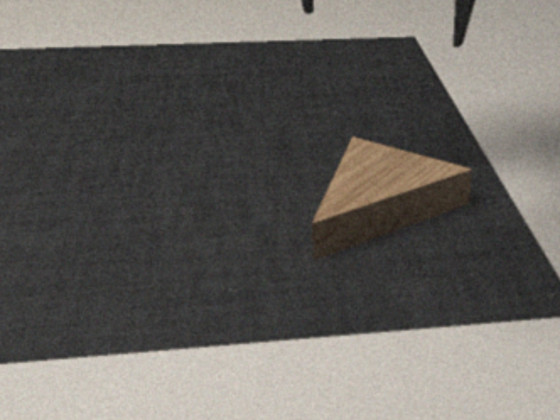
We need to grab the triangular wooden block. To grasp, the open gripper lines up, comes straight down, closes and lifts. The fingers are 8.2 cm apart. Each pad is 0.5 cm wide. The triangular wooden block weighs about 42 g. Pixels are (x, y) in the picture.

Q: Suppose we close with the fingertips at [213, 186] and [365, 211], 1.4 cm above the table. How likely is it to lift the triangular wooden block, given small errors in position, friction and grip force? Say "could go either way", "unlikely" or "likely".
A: unlikely
